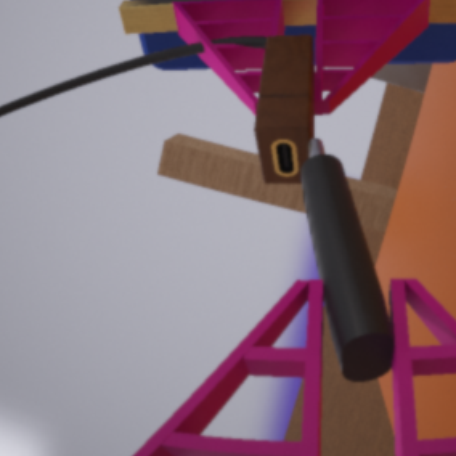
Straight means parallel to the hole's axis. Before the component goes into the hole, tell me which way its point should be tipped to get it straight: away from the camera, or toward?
Toward

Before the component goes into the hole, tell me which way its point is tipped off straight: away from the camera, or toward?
Away

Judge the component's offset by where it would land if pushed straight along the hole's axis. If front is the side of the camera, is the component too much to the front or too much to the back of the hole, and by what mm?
Too much to the front, 4 mm.

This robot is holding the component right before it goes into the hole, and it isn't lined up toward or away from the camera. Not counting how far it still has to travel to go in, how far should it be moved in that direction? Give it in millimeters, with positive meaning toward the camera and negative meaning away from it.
-4 mm

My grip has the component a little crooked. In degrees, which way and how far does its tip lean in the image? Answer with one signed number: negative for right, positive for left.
8°

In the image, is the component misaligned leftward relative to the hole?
No

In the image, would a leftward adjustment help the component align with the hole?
Yes

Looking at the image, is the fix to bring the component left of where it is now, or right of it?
The fix is to bring it left.
